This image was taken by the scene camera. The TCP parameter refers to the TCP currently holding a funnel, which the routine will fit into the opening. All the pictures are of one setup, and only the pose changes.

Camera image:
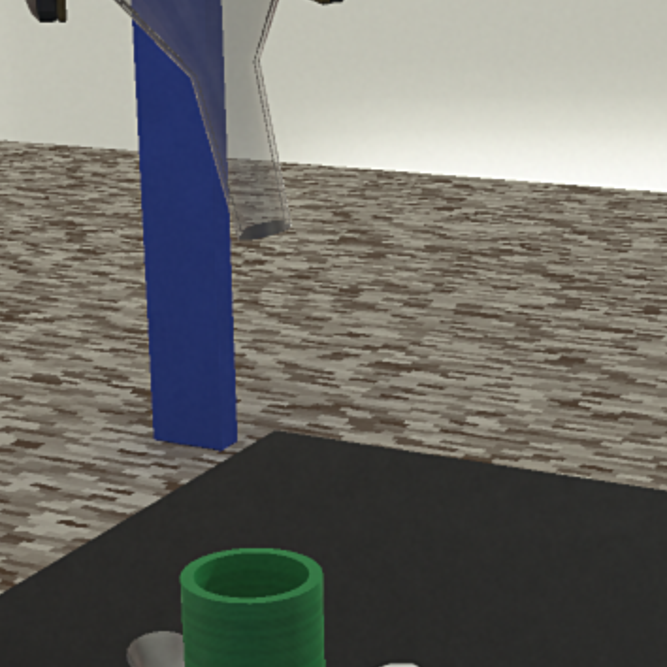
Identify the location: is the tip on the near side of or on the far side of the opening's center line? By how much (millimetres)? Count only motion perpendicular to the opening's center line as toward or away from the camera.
far side, 0.8 mm
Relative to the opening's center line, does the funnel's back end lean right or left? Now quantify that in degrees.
left, 12 degrees
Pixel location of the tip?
(264, 231)
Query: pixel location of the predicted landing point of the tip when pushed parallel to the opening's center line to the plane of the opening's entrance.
(274, 572)

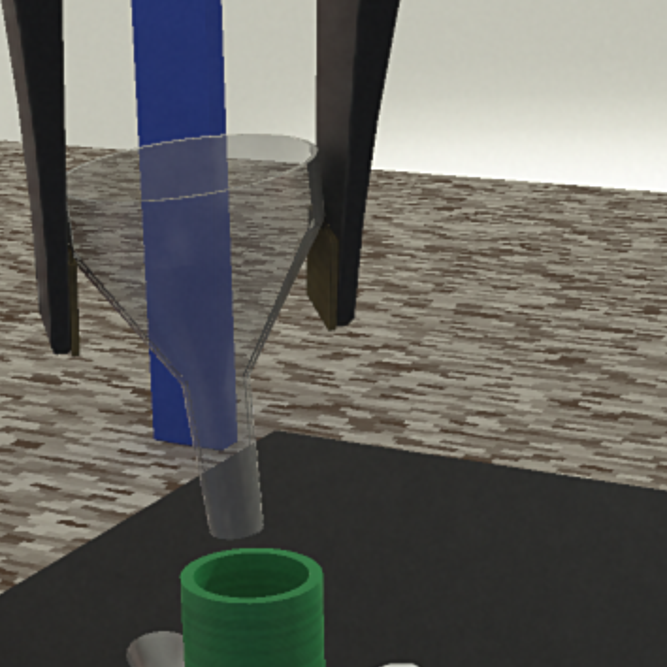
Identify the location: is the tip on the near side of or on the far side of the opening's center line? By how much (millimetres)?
near side, 4.0 mm
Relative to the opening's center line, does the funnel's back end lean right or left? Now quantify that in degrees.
left, 5 degrees
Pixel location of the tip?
(236, 528)
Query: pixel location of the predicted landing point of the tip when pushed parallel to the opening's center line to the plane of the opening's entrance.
(238, 584)

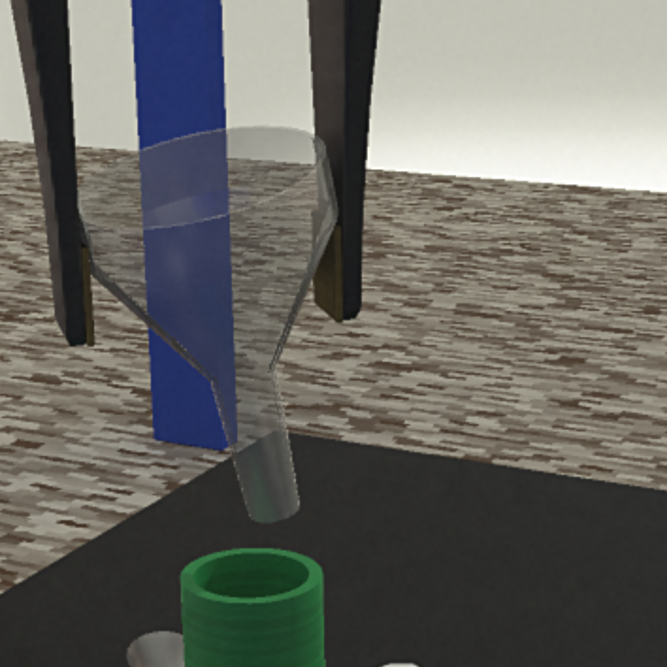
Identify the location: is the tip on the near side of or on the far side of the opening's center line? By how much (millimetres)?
far side, 6.5 mm
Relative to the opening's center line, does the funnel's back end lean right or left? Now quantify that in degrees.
left, 10 degrees
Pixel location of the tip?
(274, 509)
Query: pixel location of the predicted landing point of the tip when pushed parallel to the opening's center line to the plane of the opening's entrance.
(275, 559)

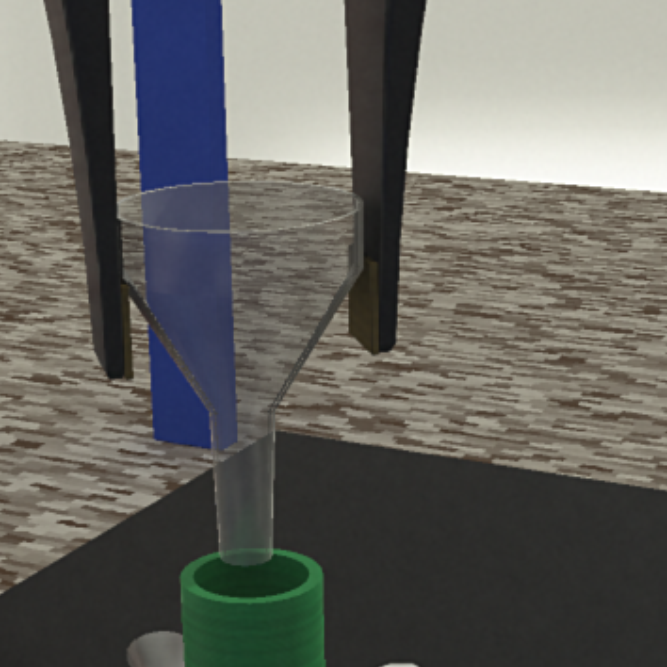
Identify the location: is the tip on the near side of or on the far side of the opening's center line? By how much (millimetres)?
far side, 7.0 mm
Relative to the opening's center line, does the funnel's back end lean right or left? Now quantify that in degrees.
right, 1 degree
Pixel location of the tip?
(245, 556)
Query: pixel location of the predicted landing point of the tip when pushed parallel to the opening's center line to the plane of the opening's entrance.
(246, 558)

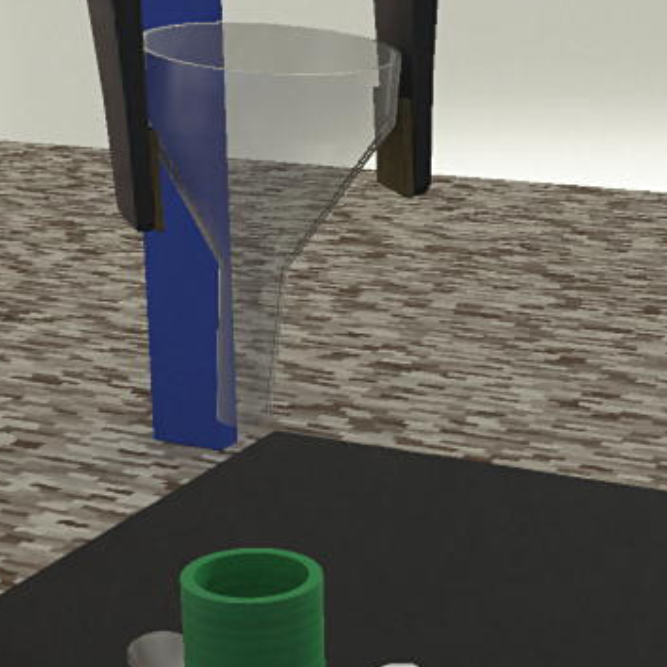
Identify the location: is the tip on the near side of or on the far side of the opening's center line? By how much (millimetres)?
far side, 2.2 mm
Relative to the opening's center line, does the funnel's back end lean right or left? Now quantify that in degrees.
right, 5 degrees
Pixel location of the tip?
(243, 418)
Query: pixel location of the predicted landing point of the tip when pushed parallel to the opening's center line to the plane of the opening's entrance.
(248, 569)

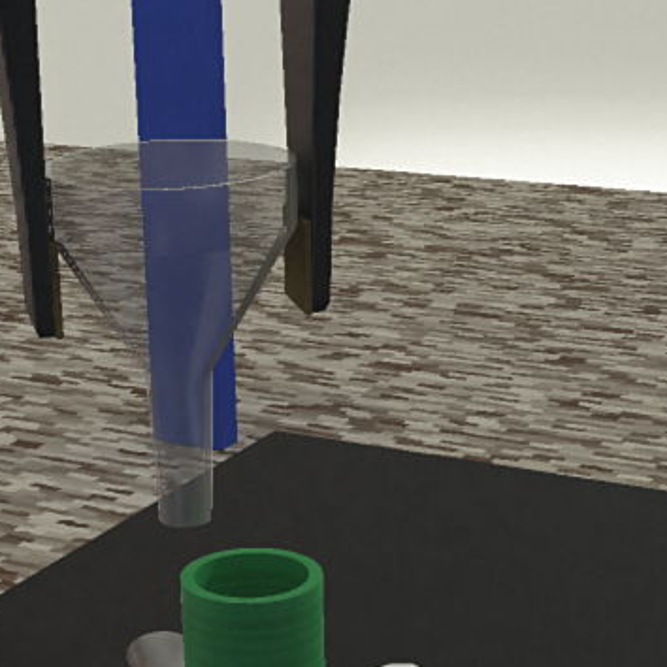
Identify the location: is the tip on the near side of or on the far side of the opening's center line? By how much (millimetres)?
far side, 7.1 mm
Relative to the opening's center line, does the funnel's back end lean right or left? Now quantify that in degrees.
0 degrees
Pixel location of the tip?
(185, 518)
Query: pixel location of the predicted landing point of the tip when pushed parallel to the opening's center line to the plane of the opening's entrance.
(187, 561)

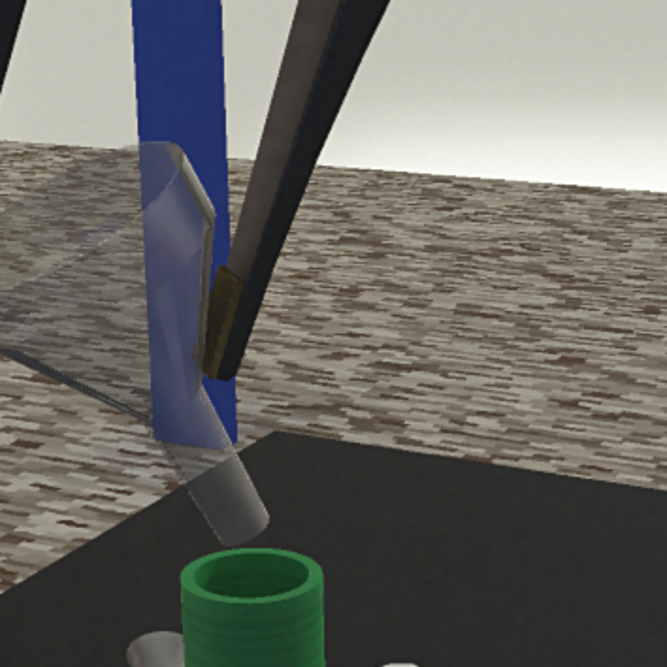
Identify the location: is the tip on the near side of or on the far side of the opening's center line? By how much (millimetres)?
near side, 7.9 mm
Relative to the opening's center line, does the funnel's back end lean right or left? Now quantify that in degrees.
left, 25 degrees
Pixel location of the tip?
(244, 528)
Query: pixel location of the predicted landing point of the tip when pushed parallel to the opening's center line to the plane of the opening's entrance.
(246, 593)

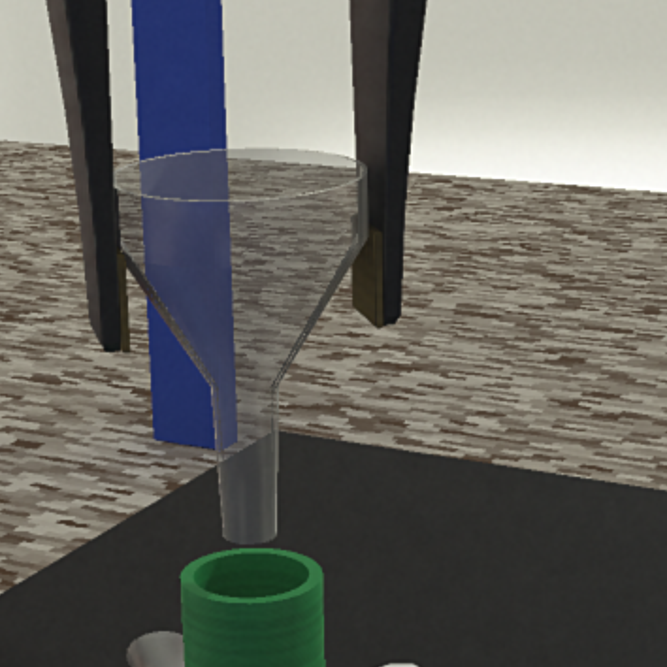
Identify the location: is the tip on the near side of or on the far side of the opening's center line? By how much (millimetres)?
0.0 mm
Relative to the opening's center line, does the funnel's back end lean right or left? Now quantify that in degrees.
0 degrees
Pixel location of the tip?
(249, 534)
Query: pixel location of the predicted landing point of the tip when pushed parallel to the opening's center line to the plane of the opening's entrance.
(251, 574)
